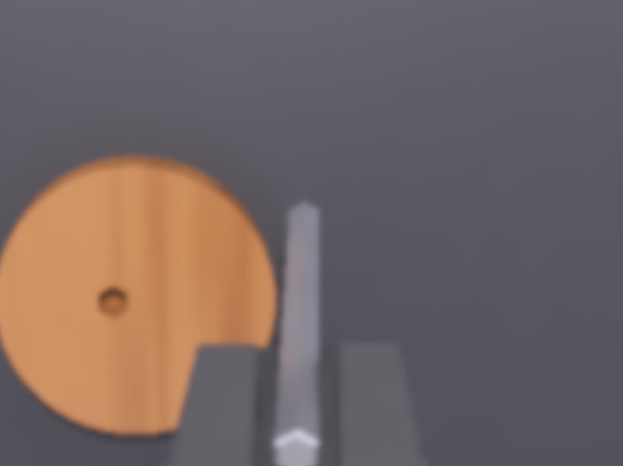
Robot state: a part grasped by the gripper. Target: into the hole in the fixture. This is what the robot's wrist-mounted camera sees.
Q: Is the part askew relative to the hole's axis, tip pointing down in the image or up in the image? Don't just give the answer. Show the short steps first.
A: Tip at x=304, y=217
50 mm back along its center line: x=300, y=354
If it were straight, that would be at x=339, y=328
The difference has a component of 26.5 px down in the image
At about 9.15 px/mm, that's 26.5 / 9.15 = 2.9 mm
Its back end leans asin(2.9 / 50) = 3° that way, so its tip points up in the image
Answer: up

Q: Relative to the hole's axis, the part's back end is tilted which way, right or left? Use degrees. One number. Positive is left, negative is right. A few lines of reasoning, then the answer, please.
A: Tip at x=304, y=217
50 mm back along its center line: x=300, y=354
If it were straight, that would be at x=339, y=328
The difference has a component of 39.7 px left
At about 9.57 px/mm, that's 39.7 / 9.57 = 4.1 mm
Its back end leans asin(4.1 / 50) = 5° that way, so its tip points right
Answer: 5

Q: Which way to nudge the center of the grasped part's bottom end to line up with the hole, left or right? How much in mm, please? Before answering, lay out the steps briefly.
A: Tip at x=304, y=217, hole at x=112, y=302
Gap along the axis ≈ 6.5 mm
Pushed straight in, it lands at x=301, y=206
Its miss has a component of 190.1 px right
Scale that way ≈ 7.18 px/mm
Offset = 190.1 / 7.18 = 26.5 mm
Answer: 26.5 mm left

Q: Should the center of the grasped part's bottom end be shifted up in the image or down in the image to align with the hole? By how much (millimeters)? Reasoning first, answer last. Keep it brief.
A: Tip at x=304, y=217, hole at x=112, y=302
Gap along the axis ≈ 6.5 mm
Pushed straight in, it lands at x=301, y=206
Its miss has a component of 91.6 px up in the image
Scale that way ≈ 6.93 px/mm
Offset = 91.6 / 6.93 = 13.2 mm
Answer: 13.2 mm down

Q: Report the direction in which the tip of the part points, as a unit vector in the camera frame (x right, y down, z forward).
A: [0.00, -0.34, 0.94]
